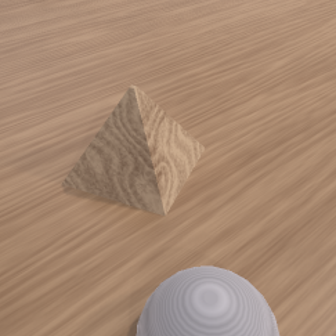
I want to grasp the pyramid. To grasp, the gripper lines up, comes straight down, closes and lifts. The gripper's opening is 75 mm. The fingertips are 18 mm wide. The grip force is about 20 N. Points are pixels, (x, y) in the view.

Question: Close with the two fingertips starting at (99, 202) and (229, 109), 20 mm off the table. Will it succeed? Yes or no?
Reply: No
